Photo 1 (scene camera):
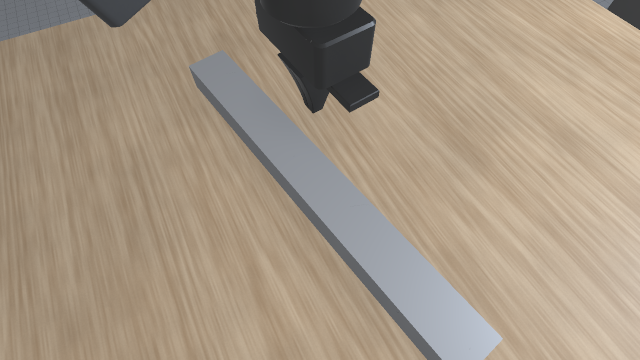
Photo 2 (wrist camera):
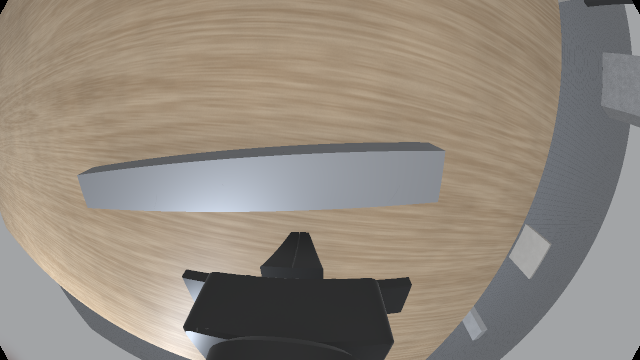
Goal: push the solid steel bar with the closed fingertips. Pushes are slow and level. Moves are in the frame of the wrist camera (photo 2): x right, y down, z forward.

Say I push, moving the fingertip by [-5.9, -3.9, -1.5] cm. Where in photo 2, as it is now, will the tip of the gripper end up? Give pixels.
[199, 174]

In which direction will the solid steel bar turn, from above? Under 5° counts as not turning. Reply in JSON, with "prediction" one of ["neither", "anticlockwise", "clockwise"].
{"prediction": "neither"}
